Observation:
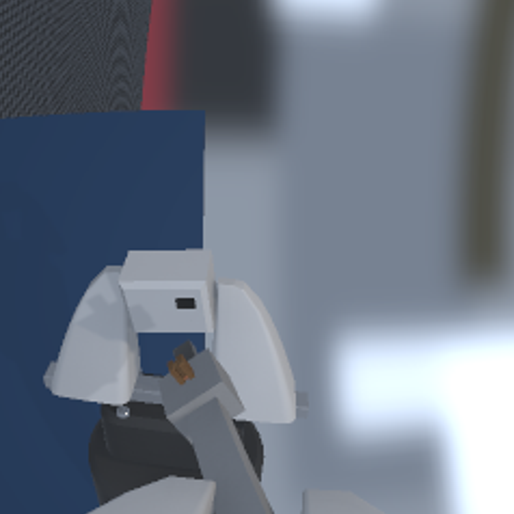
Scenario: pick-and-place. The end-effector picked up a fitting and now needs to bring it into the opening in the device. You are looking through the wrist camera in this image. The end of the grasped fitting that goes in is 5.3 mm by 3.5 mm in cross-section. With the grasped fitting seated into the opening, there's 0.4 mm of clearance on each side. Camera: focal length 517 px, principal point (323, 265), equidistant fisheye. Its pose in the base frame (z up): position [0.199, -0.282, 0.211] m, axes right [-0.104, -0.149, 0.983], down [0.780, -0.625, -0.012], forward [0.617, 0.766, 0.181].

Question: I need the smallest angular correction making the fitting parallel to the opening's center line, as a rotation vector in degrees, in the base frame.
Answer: [18, -2, 18]

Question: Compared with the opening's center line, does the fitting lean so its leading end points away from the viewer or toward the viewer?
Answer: Away

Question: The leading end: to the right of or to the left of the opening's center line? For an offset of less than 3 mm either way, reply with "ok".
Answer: ok

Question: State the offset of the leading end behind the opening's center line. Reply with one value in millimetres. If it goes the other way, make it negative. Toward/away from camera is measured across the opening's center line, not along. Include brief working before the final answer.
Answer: Leading end at (184, 349), opening at (185, 303)
Gap along the axis ≈ 22.2 mm
Pushed straight in, it lands at (194, 291)
Its miss has a component of 13.1 px toward the viewer
Scale that way ≈ 2.52 px/mm
Offset = 13.1 / 2.52 = 5.2 mm
Answer: -5.2

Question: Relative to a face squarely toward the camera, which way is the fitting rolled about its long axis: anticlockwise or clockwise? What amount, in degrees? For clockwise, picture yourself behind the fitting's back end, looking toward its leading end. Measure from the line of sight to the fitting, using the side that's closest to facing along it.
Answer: Hard to tell from this view: probably between 1° clockwise and 38° anticlockwise. I'd look again from closer, or from another side.

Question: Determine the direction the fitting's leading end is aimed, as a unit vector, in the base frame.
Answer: [0.31, 0.92, -0.22]

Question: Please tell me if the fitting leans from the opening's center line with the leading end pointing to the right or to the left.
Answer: Left

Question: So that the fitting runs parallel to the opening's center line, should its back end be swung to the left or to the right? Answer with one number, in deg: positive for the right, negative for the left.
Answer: -13
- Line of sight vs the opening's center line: 44°
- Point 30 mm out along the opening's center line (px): (170, 384)
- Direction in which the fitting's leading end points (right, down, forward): [-0.39, -0.33, 0.86]
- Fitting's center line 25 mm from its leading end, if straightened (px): (171, 431)
